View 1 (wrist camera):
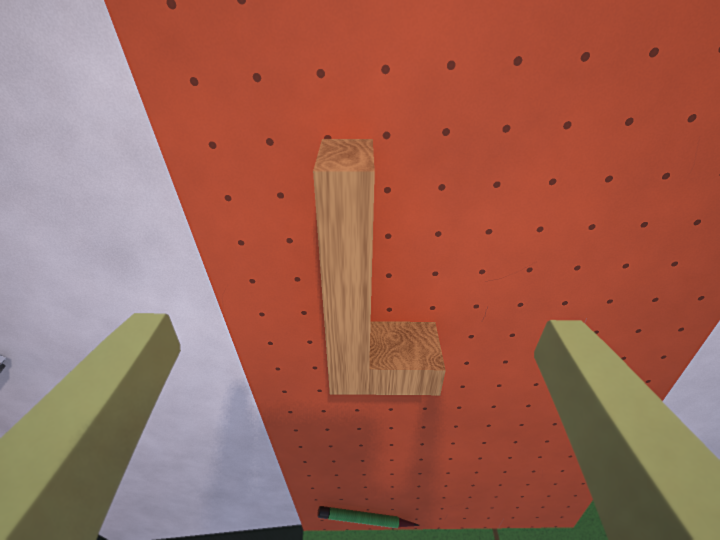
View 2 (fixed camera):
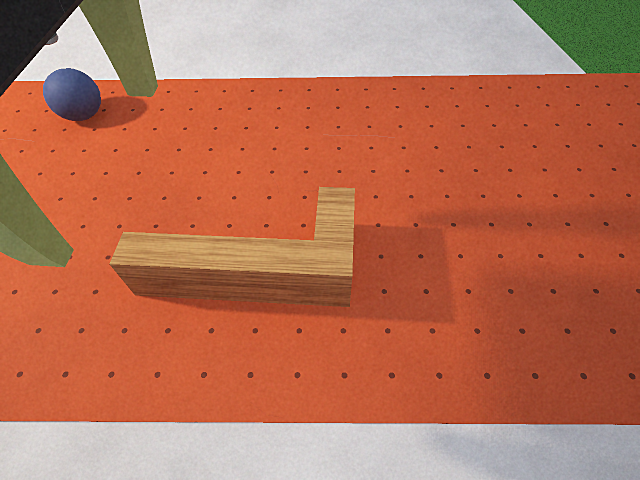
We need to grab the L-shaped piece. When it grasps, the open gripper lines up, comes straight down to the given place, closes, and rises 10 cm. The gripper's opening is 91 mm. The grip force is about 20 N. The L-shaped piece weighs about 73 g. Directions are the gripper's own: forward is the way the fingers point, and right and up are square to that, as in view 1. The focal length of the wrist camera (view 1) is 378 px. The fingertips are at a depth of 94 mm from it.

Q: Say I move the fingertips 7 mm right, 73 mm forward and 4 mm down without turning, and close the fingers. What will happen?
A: It's held firmly, and lifts cleanly.

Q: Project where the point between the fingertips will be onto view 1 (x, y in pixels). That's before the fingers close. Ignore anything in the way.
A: [377, 209]

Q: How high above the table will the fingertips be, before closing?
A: 20 mm
